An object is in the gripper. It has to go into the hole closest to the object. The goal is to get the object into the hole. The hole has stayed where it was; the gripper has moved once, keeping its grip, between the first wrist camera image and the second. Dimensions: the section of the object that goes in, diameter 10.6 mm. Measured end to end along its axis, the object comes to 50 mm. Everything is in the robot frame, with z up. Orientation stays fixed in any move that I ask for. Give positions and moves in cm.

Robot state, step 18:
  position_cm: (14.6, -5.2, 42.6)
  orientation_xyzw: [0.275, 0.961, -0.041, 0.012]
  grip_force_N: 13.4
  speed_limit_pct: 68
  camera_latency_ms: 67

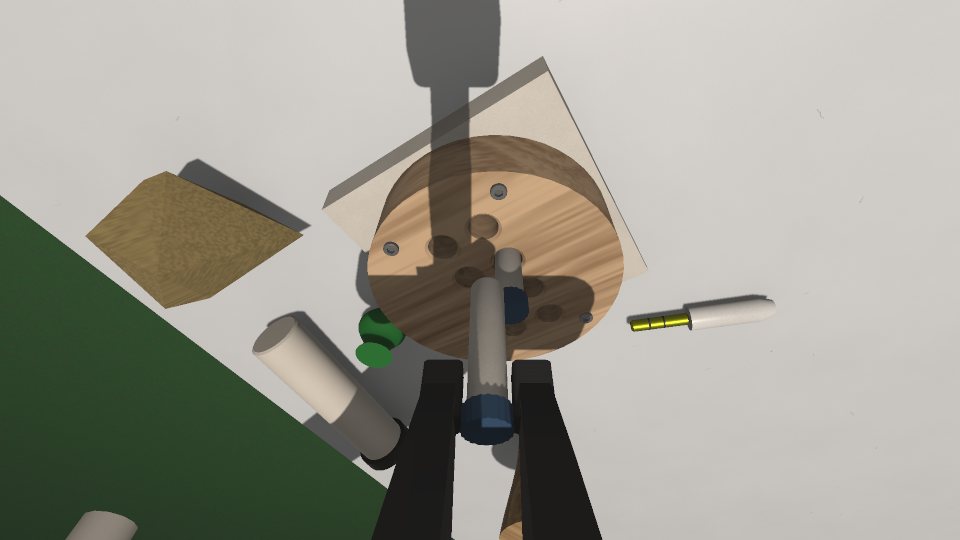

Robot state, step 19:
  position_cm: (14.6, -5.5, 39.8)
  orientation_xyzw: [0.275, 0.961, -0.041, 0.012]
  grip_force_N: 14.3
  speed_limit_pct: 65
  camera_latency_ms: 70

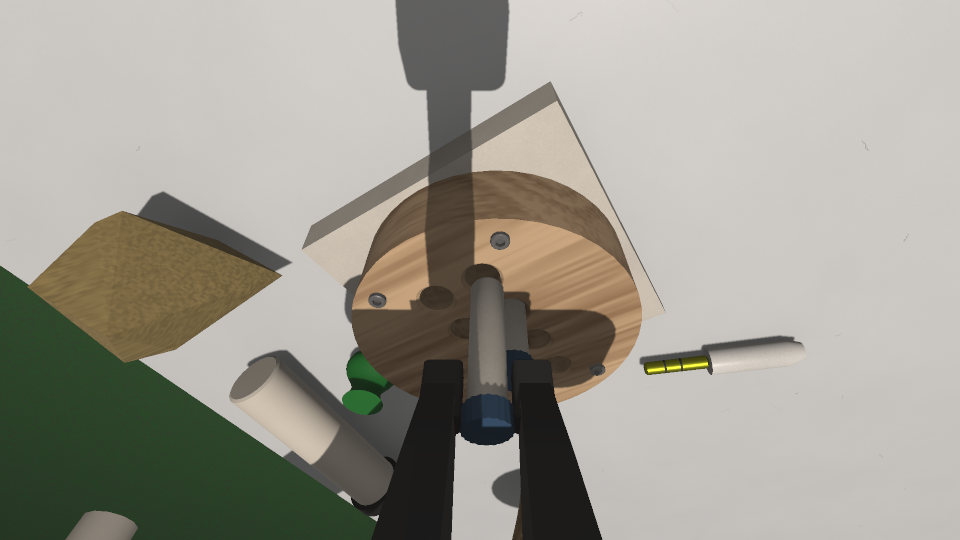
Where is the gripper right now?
(14.6, -5.5, 39.8)
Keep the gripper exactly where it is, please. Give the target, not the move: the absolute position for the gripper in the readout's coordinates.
(14.6, -5.5, 39.8)
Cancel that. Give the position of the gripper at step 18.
(14.6, -5.2, 42.6)
